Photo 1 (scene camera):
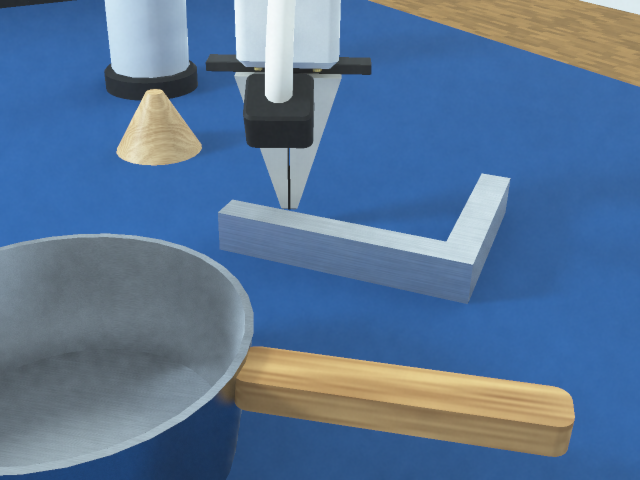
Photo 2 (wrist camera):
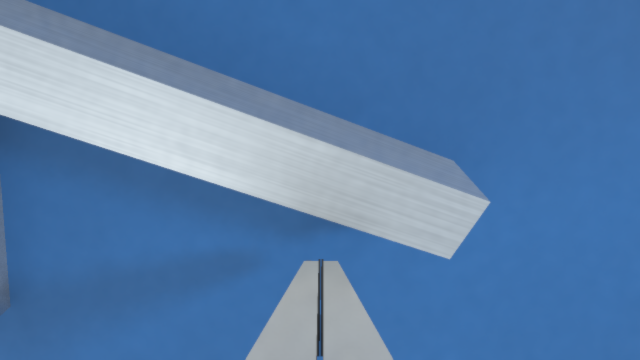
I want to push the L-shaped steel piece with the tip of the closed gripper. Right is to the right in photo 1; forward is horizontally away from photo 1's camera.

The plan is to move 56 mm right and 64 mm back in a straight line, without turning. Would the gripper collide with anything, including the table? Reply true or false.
true
